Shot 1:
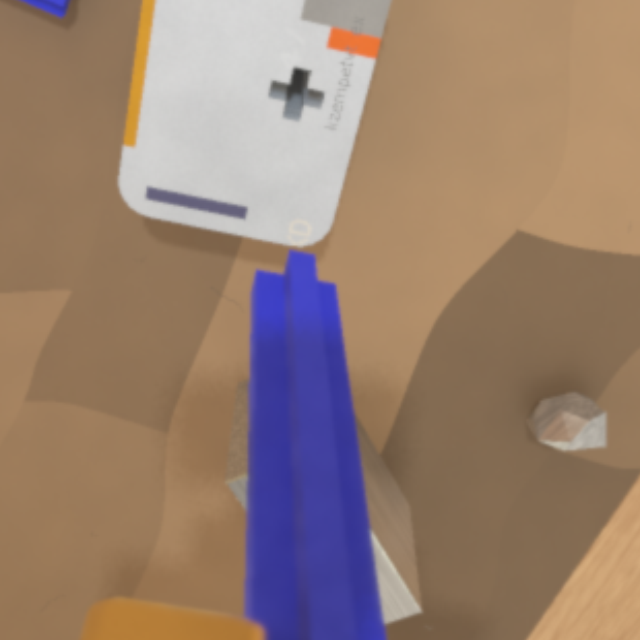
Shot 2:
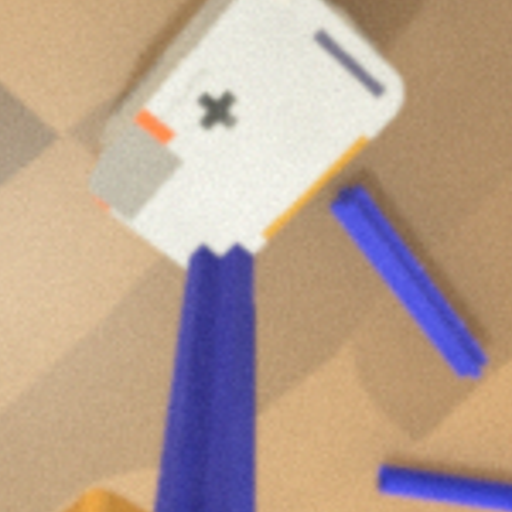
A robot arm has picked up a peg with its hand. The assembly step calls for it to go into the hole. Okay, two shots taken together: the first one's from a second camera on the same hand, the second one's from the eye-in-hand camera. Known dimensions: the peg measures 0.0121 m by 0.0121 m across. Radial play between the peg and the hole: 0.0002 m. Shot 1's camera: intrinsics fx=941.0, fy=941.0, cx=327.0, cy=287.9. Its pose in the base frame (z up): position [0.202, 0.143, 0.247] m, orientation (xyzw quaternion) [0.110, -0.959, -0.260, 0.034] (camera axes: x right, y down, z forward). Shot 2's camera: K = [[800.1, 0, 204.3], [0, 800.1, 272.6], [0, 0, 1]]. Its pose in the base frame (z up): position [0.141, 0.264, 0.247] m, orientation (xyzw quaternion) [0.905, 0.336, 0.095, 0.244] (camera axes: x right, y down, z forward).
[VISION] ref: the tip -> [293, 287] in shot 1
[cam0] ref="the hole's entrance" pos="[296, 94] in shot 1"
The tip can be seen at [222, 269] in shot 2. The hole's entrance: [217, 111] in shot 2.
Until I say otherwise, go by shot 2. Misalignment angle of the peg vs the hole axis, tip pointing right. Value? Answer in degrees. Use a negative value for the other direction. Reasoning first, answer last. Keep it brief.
Tip at [222, 269]
50 mm back along its center line: [209, 473]
If it were straight, that would be at [232, 475]
The difference has a component of 23.4 px left
At about 8.18 px/mm, that's 23.4 / 8.18 = 2.9 mm
Its rear end leans asin(2.9 / 50) = 3° that way, so its tip points right
Answer: 3
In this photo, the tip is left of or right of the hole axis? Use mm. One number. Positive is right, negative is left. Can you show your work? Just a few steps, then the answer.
Tip at [222, 269], hole at [217, 111]
Gap along the axis ≈ 87.3 mm
Pushed straight in, it lands at [213, 107]
Its miss has a component of 3.7 px left
Scale that way ≈ 3.7 px/mm
Offset = 3.7 / 3.7 = 1.0 mm
Answer: -1.0
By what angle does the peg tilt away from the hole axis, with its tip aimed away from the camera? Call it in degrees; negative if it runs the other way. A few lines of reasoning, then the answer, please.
If it were straight, the peg would be seen about 30° from end-on
It's seen about 30° from end-on
Its rear end leans 30 - 30 = 0°
Answer: 0
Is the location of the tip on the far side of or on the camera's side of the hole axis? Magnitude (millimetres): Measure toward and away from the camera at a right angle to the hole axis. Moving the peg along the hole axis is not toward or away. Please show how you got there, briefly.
Shot 2: tip at [222, 269], hole at [217, 111]
Shot 1: tip at [293, 287], hole at [296, 94]
Let g be the gap along the axis, d the offset away from shot 2's camera, and s the offset to the right in shot 2
s ≈ -1.0 mm
In shot 2 it looks 27.4 mm out along the axis: 0.32 g + 0.95 d + 0.01 s = 27.4
In shot 1 it looks 28.3 mm out along the axis: 0.32 g - 0.77 d + 0.55 s = 28.3
Solving: g = 88.1 mm, d = -0.8 mm
Answer: camera's side, 0.8 mm
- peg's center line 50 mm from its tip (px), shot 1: [307, 521]
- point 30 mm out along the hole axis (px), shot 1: [293, 143]
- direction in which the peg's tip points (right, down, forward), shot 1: [-0.06, -0.48, 0.87]
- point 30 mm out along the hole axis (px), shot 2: [220, 152]
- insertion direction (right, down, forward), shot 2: [-0.01, -0.51, 0.86]
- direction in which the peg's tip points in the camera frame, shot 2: [0.05, -0.50, 0.86]
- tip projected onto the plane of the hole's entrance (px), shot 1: [302, 96]
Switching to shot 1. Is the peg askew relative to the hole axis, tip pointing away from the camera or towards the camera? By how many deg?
away, 1°
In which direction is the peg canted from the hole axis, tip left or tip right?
left
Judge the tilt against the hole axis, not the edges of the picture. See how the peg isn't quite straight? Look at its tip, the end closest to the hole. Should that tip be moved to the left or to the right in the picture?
Right
